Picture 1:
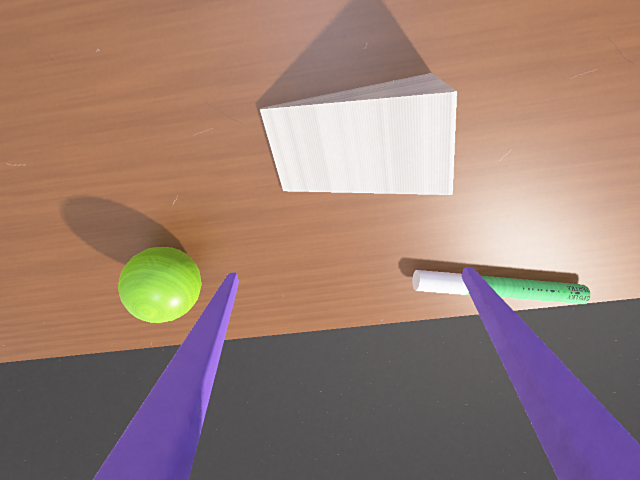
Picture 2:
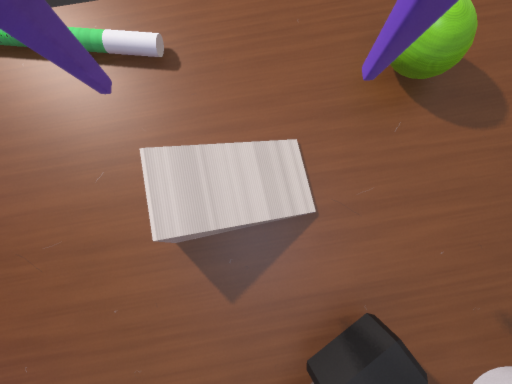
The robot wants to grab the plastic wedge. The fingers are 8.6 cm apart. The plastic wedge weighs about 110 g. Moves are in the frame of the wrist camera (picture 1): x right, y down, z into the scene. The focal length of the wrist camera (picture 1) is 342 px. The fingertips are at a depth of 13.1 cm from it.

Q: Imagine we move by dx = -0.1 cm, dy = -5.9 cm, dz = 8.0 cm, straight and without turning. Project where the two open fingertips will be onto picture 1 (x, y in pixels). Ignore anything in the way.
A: (267, 168) and (407, 164)

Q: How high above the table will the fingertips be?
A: 0.9 cm

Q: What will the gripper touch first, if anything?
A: The plastic wedge

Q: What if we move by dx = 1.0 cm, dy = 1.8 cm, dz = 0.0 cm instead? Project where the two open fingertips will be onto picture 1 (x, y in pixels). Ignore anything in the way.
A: (263, 323) and (488, 318)

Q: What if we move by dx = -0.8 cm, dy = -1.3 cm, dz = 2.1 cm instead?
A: (230, 243) and (424, 238)

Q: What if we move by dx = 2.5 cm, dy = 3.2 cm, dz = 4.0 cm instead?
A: (307, 332) and (479, 328)
